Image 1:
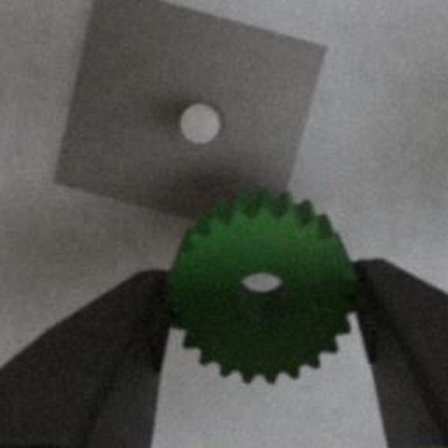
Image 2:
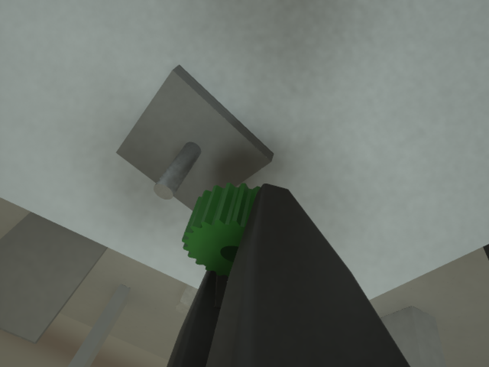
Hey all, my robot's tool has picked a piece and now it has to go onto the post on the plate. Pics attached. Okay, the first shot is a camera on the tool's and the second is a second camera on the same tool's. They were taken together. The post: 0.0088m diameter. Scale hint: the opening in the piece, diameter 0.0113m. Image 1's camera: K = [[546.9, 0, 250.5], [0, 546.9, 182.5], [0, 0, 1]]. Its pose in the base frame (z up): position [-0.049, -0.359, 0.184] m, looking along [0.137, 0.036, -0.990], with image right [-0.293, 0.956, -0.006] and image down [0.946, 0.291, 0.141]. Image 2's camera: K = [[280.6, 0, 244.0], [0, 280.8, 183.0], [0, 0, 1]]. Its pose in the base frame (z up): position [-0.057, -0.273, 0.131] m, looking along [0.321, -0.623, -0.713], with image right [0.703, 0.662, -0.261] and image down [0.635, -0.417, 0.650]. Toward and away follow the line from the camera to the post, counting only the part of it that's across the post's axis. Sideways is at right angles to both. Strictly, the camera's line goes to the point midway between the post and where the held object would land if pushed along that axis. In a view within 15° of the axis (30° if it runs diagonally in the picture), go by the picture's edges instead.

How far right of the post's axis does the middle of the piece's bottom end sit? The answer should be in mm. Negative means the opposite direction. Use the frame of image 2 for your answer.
+33.5

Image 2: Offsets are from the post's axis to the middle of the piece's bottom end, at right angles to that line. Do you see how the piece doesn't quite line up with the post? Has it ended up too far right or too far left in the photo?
It's ended up too far right.

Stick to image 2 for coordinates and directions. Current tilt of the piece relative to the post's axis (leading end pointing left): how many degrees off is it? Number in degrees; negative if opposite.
+5.8

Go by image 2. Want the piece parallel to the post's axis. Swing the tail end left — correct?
Yes

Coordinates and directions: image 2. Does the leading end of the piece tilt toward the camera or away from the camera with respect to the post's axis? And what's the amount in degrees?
Toward, 0.9 degrees
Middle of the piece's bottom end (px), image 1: [261, 268]
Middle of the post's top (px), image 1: [199, 124]
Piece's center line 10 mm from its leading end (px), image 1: [261, 287]
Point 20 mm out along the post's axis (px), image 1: [189, 127]
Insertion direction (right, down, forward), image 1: [0.01, -0.14, 0.99]
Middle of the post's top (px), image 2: [163, 192]
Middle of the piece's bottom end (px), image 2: [244, 218]
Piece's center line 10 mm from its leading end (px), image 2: [239, 240]
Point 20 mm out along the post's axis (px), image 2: [137, 228]
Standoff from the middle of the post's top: 3.5 mm
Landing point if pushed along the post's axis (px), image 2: [246, 211]
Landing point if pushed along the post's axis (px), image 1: [261, 264]
